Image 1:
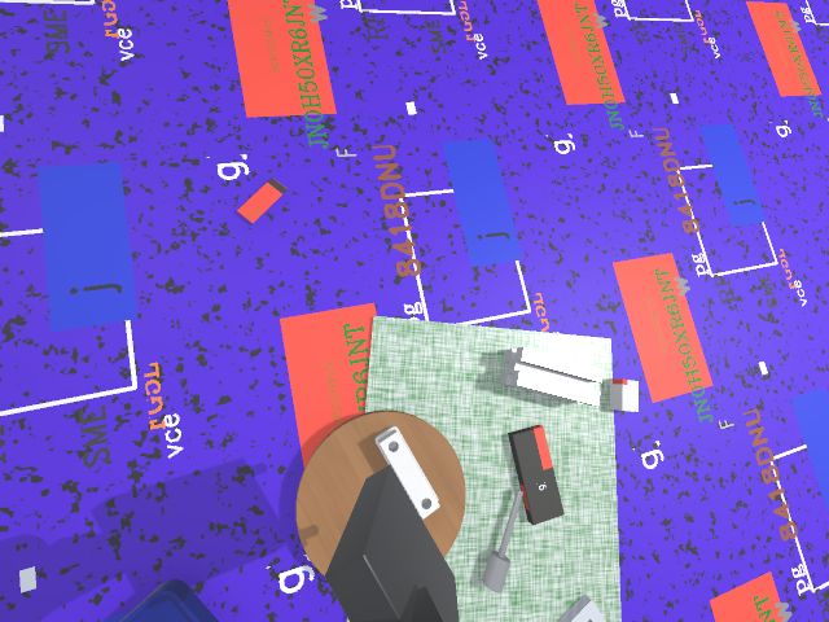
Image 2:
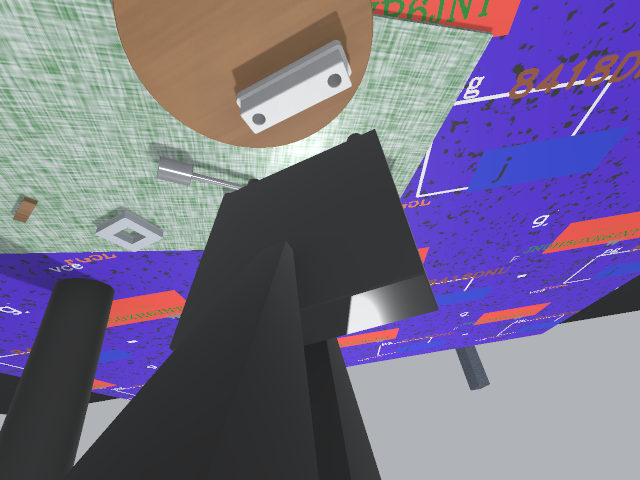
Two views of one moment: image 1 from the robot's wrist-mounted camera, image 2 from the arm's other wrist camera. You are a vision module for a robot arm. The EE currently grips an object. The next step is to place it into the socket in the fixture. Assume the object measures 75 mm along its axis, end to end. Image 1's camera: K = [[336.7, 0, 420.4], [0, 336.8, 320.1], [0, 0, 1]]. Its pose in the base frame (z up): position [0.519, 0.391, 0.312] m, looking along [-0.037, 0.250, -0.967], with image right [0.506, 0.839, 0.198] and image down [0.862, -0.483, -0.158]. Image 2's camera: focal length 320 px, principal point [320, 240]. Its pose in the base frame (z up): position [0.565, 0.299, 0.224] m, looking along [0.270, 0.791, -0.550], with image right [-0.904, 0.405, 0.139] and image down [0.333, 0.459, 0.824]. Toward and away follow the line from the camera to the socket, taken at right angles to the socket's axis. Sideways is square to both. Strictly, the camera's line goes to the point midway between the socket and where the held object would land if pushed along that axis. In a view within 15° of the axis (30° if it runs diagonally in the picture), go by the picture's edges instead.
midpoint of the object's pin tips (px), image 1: [411, 514]
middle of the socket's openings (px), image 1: [409, 475]
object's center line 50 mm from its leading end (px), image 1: [403, 591]
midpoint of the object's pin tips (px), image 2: [303, 163]
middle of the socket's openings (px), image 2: [295, 100]
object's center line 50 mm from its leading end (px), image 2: [299, 252]
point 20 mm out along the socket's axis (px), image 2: [299, 125]
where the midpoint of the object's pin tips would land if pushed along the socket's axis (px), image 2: [290, 84]
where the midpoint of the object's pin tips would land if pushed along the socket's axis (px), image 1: [397, 480]
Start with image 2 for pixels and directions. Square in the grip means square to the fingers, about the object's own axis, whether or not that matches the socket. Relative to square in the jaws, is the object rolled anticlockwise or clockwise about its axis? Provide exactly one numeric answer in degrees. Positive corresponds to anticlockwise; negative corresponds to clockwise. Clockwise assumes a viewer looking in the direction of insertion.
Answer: 0.0
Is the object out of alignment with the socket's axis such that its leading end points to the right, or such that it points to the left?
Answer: right
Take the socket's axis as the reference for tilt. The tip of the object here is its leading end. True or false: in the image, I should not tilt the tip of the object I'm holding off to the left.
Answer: False
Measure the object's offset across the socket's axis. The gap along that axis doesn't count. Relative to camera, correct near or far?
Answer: Far
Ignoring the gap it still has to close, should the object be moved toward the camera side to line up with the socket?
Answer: No
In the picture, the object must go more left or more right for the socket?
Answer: More right
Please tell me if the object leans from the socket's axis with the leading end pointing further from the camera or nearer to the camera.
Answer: further
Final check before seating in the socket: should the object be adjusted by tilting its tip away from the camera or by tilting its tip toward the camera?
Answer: It should be adjusted by tilting its tip 14.5° toward the camera.
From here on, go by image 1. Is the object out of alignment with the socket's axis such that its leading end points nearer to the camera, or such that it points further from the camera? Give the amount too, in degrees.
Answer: nearer, 1.3°
